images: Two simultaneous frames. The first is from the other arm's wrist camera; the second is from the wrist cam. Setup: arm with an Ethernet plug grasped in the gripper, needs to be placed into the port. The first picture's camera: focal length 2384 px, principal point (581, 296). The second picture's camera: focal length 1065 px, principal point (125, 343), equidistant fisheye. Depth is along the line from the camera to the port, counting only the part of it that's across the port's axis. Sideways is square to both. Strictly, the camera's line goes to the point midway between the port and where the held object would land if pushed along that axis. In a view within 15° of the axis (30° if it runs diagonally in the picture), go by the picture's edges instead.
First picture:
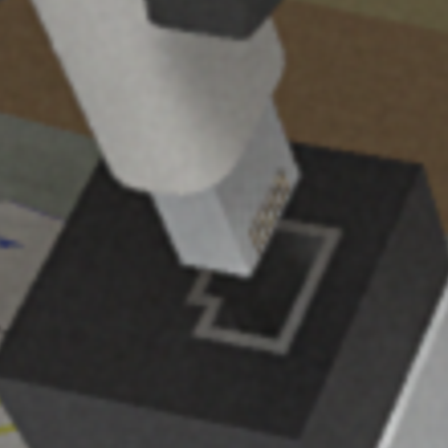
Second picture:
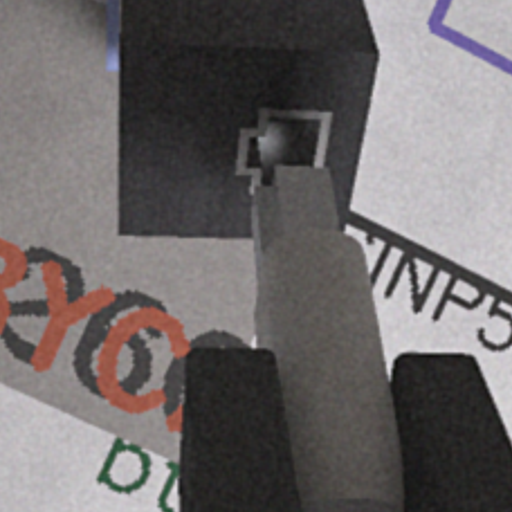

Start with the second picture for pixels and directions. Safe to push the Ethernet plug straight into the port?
Yes. It's lined up and straight, so guide it straight in.
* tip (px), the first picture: (242, 220)
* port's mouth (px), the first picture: (268, 282)
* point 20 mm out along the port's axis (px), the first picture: (212, 145)
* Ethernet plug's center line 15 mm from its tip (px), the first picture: (198, 111)
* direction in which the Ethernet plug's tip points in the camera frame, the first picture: [0.13, 0.59, 0.80]
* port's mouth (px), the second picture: (290, 154)
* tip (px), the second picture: (296, 201)
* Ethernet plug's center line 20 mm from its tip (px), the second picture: (312, 317)
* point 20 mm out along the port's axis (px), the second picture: (304, 259)
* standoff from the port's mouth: 9.4 mm
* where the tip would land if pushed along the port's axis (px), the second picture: (289, 154)
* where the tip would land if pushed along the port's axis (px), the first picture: (267, 282)
